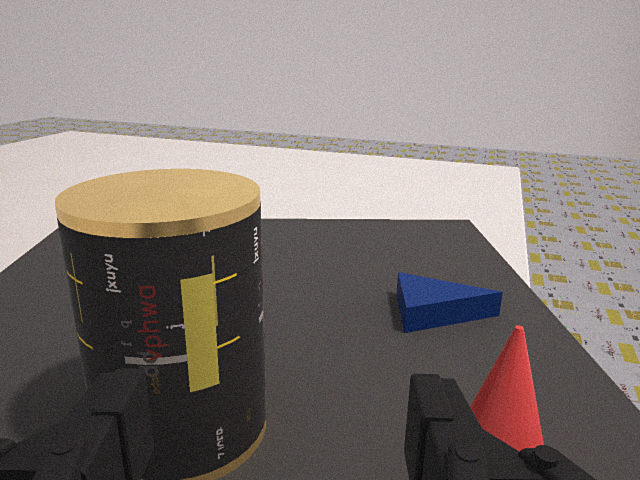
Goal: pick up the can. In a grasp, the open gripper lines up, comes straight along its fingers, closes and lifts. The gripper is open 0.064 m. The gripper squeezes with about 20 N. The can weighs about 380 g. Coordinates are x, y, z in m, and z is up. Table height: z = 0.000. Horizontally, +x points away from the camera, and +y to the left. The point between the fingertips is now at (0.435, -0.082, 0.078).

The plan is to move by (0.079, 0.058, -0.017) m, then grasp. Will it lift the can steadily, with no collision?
No.

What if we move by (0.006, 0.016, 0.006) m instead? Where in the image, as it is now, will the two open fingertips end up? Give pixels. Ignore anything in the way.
(92, 374) and (341, 378)

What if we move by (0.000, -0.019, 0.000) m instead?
(227, 410) and (483, 415)

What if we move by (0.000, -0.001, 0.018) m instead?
(145, 346) and (414, 351)
